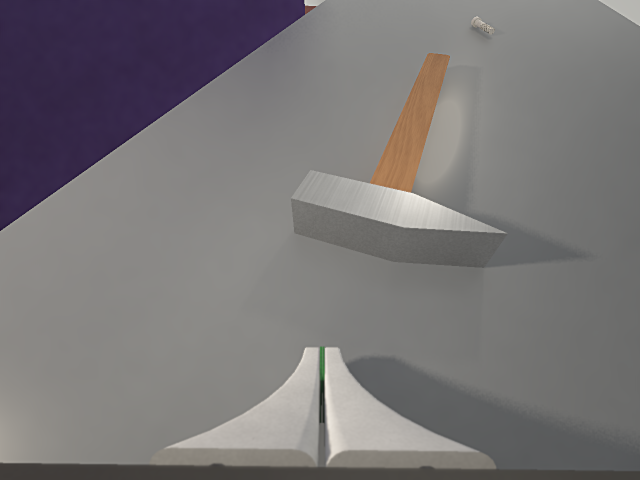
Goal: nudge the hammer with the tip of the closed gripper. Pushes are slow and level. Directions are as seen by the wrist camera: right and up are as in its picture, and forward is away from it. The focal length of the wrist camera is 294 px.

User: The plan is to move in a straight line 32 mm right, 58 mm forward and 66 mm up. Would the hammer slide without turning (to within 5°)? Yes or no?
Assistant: Yes

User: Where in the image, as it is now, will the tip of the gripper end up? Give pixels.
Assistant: [377, 207]

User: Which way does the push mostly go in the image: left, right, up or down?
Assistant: up
